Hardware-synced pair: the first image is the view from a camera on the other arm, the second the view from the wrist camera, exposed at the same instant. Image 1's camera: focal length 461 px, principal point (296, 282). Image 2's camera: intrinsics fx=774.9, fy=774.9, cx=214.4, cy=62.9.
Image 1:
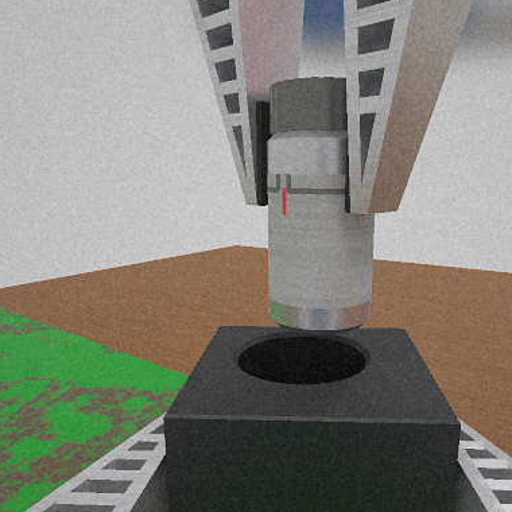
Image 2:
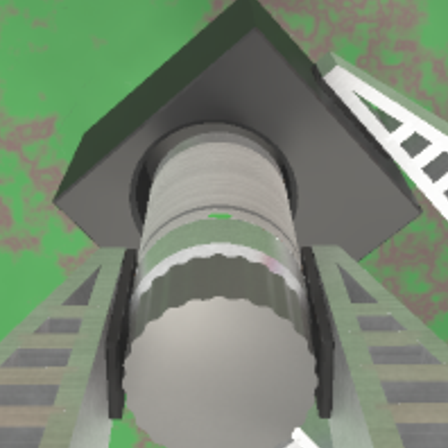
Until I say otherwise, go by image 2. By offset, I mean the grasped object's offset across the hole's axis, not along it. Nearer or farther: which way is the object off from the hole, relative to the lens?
Nearer
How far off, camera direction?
6 mm too close to the camera.
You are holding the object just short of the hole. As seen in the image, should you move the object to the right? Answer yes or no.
No
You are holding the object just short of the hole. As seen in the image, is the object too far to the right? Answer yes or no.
Yes
